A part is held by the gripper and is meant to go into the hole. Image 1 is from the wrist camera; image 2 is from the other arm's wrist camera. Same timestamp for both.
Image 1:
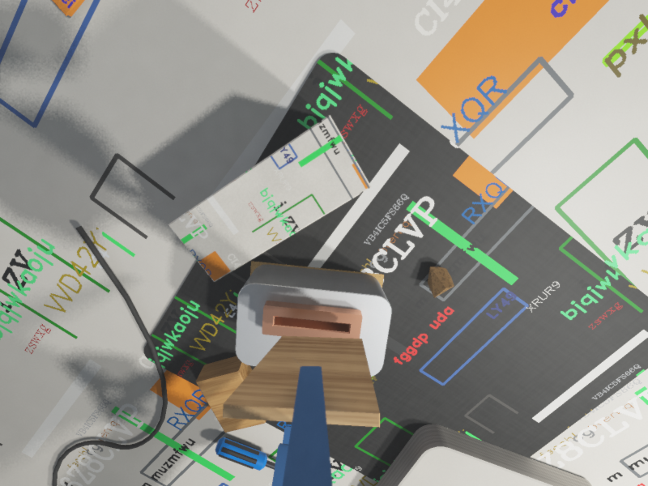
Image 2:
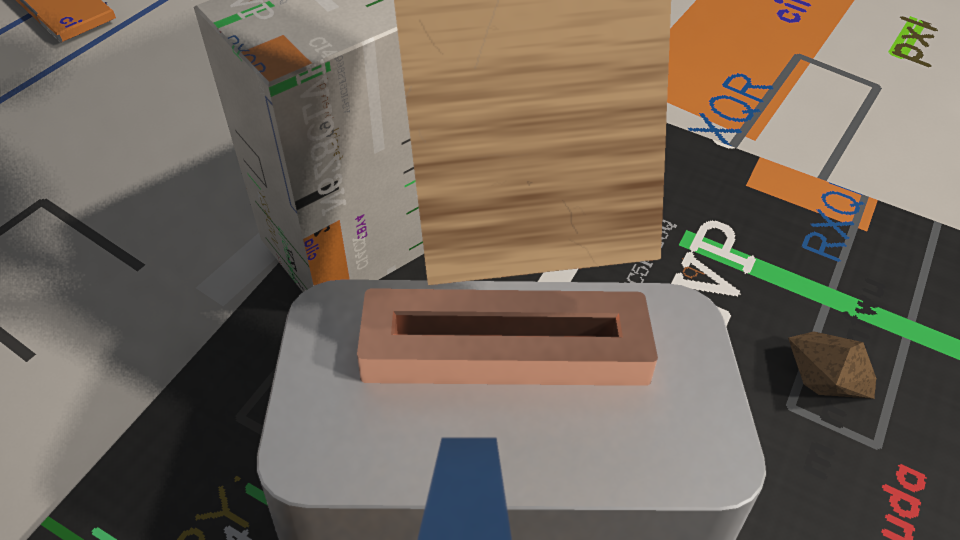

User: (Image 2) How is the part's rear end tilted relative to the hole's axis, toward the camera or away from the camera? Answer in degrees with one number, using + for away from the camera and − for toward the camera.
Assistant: +15.0
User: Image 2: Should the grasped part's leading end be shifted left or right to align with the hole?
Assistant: left
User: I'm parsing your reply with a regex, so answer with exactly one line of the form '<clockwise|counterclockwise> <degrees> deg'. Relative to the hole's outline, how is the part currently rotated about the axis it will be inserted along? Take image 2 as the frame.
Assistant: counterclockwise 5.6 deg
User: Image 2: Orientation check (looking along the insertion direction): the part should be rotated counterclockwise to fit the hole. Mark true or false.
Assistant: False
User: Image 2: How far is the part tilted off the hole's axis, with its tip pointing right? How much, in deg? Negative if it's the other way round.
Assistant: +7.0
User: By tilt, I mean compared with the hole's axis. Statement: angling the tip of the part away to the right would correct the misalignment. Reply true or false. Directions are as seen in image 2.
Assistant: false
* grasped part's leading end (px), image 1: (321, 340)
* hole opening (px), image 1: (311, 324)
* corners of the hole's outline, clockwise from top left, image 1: (274, 317), (349, 324), (348, 332), (273, 325)
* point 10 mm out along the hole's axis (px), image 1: (311, 332)
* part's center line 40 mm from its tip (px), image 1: (315, 360)
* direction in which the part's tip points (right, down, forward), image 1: [0.09, 0.05, 0.99]
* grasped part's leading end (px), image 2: (543, 267)
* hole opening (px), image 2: (506, 323)
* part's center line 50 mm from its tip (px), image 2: (533, 14)
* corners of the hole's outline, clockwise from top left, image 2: (395, 313), (616, 315), (619, 335), (394, 332)
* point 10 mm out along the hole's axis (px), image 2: (509, 292)
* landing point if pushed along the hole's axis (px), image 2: (537, 326)
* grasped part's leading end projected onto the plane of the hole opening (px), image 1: (321, 326)
